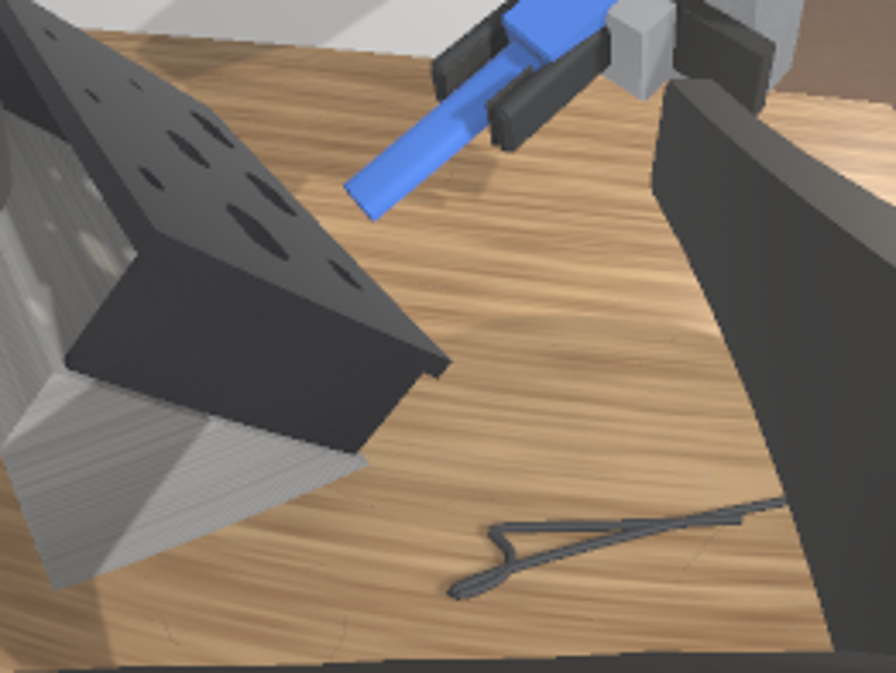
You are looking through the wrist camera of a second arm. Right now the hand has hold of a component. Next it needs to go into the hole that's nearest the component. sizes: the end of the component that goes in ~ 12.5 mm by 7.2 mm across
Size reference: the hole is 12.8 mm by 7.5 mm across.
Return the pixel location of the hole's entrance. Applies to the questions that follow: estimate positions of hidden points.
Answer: [345, 274]

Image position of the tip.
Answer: [357, 204]

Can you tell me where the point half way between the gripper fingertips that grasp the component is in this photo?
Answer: [468, 110]

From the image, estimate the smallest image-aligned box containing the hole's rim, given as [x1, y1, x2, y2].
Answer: [326, 259, 363, 290]

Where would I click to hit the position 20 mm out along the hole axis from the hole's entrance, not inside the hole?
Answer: [395, 208]

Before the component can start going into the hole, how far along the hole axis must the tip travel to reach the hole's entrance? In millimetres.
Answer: 15.0 mm

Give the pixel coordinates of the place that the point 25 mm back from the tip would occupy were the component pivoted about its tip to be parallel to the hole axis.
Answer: [420, 120]

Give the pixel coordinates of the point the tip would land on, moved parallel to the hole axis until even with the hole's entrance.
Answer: [320, 253]

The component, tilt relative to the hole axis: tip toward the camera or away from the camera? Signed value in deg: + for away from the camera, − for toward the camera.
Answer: -8.4

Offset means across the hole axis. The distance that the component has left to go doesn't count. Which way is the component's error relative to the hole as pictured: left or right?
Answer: Left

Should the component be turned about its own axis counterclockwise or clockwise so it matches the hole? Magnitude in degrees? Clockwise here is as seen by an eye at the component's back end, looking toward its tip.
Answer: Hard to tell from this view: probably between 22.0° clockwise and 9.0° counterclockwise. A closer look or another angle would help.

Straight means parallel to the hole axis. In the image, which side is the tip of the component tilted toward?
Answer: Left

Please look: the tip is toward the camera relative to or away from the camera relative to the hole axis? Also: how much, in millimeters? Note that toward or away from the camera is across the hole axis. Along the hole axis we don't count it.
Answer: Can't tell exactly from this view: probably between 1.0 mm toward and 18.0 mm away. I'd look again from closer, or from another side.
